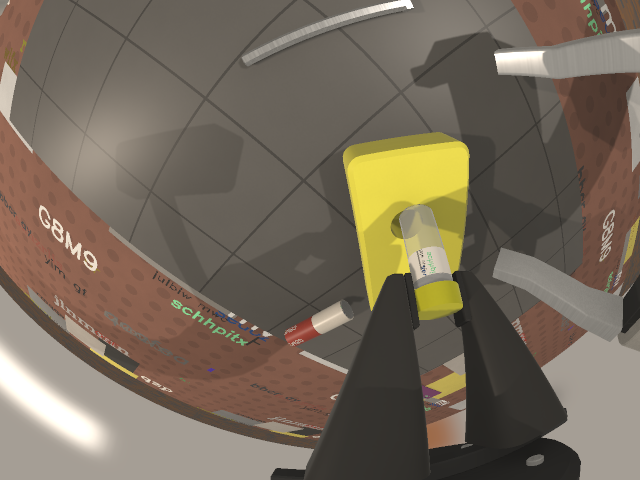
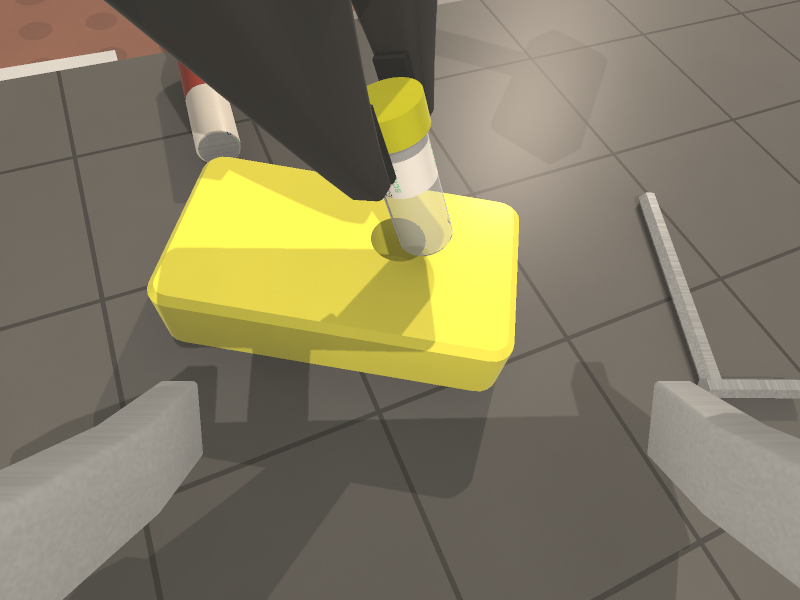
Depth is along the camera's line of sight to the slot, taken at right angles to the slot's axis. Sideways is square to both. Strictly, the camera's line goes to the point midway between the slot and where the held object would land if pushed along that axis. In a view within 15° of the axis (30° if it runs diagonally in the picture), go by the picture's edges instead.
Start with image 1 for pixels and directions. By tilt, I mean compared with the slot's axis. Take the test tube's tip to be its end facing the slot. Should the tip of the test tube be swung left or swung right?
It should be swung left.
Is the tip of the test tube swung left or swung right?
It's swung right.
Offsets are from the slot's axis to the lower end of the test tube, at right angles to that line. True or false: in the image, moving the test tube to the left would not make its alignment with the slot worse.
True
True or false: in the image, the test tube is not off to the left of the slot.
True
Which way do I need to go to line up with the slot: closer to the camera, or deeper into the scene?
Deeper into the scene.
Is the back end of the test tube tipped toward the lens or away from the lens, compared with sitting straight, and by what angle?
Away from the lens, 17°
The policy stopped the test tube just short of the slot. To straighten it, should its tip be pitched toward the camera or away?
Its tip should be pitched away from the camera.
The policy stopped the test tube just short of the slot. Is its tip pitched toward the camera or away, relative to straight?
Its tip is pitched toward the camera.
